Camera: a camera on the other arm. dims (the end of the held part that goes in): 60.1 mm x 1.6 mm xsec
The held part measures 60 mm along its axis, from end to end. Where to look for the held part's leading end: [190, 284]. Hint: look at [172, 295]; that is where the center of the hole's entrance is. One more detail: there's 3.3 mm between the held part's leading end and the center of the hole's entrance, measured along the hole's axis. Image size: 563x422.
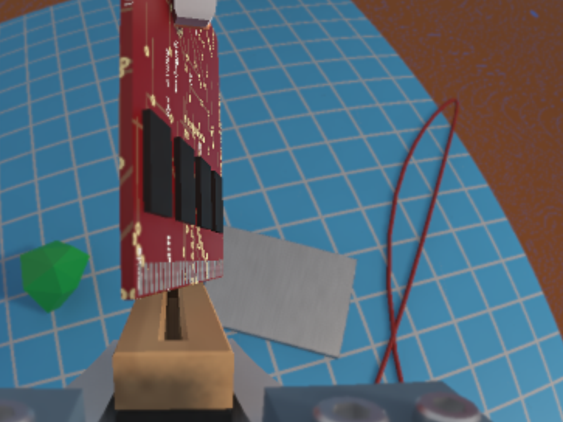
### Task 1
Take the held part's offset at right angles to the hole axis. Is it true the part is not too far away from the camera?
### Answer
Yes
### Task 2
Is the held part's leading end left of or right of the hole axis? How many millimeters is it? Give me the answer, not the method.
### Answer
right, 3 mm
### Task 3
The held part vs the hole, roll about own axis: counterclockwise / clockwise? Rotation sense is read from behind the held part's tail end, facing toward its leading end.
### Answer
clockwise
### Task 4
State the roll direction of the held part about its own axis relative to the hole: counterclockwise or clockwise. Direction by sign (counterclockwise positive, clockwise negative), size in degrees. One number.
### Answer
-15
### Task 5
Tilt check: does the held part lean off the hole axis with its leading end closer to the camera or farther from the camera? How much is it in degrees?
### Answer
closer, 6°
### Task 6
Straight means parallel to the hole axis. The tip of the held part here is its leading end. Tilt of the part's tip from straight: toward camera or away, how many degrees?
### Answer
Toward, 6°
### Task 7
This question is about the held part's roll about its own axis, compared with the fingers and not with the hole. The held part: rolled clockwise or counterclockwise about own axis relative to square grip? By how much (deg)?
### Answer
clockwise, 22°
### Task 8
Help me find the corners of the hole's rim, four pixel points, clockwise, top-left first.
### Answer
[168, 274], [177, 274], [182, 338], [164, 338]
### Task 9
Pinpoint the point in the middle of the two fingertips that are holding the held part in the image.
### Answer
[181, 47]
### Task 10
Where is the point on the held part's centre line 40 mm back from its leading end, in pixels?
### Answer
[186, 63]
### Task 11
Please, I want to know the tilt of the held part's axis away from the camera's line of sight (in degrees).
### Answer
87°
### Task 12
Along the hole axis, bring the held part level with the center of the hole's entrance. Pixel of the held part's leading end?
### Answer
[190, 303]
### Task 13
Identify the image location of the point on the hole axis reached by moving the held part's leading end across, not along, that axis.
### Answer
[172, 278]
